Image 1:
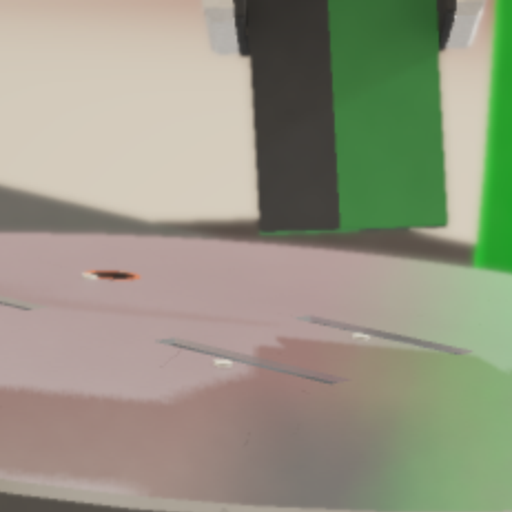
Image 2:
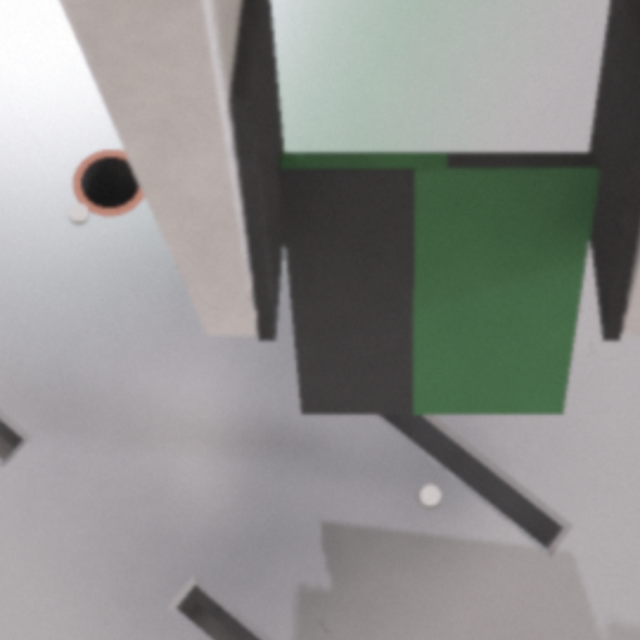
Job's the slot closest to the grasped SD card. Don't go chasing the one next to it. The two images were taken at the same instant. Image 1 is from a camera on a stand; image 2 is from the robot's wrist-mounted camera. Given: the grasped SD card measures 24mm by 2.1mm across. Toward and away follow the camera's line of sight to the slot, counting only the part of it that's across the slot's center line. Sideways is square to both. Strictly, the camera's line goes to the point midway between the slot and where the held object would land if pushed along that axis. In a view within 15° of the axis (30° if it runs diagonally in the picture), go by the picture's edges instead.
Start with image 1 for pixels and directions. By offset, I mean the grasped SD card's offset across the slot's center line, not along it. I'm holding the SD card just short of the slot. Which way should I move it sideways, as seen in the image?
Right.
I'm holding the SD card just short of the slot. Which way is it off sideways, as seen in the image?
Left.
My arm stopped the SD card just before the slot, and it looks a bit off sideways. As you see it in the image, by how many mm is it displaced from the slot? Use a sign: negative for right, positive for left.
+4.6 mm
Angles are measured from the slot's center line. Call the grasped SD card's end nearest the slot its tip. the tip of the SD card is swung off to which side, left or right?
right
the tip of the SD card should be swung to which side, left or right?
left
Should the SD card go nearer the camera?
Yes
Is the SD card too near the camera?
No
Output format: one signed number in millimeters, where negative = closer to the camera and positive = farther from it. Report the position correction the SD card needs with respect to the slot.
-1.4
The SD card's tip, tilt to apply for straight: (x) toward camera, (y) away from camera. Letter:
y
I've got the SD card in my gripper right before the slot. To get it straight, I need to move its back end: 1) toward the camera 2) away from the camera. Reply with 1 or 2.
1
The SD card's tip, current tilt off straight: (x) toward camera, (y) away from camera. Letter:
x
